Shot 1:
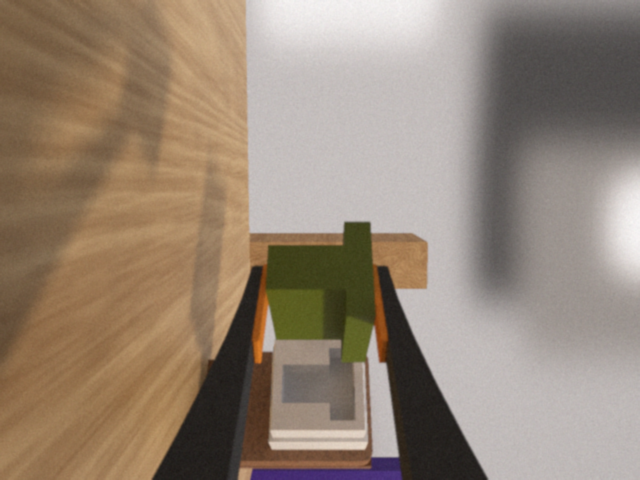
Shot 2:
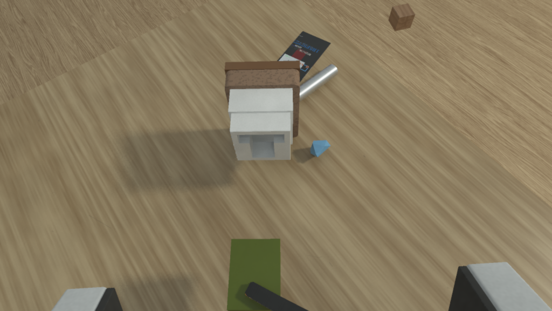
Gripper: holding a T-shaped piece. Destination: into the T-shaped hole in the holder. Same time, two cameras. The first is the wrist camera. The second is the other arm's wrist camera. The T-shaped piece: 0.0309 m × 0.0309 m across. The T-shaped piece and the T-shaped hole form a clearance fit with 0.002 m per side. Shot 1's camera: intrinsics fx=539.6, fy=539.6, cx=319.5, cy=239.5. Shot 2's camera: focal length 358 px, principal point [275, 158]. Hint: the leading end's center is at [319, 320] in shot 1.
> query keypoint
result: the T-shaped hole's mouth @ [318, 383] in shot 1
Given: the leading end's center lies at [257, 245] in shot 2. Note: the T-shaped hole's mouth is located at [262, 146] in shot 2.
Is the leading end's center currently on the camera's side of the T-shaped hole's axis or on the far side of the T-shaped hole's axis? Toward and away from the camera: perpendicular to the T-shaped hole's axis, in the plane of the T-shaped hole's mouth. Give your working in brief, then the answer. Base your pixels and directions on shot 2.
Shot 2: leading end at [257, 245], T-shaped hole at [262, 146]
Shot 1: leading end at [319, 320], T-shaped hole at [318, 383]
Let g be the gap along the axis, d the offset away from shot 2's camera, and s the offset to the right in shot 2
s ≈ -1.2 mm
In shot 2 it looks 66.0 mm out along the axis: 0.86 g + 0.51 d = 66.0
In shot 1 it looks 0.8 mm across the axis (right is positive): -1.0 d - 0.1 s = 0.8
Solving: g = 77.1 mm, d = -0.7 mm
Answer: Camera's side
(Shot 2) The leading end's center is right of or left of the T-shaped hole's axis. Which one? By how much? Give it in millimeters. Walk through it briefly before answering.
Leading end at [257, 245], T-shaped hole at [262, 146]
Gap along the axis ≈ 77.2 mm
Pushed straight in, it lands at [260, 146]
Its miss has a component of 1.6 px left
Scale that way ≈ 1.29 px/mm
Offset = 1.6 / 1.29 = 1.2 mm
Answer: Left, 1.2 mm
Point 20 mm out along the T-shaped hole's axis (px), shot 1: [318, 370]
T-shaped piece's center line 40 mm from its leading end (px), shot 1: [319, 269]
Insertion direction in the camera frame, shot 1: [0.00, 0.51, 0.86]
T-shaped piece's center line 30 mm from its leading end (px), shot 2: [256, 292]
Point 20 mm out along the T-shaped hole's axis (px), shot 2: [261, 169]
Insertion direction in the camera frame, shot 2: [0.01, -0.88, 0.48]
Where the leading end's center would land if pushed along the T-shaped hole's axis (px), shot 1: [320, 380]
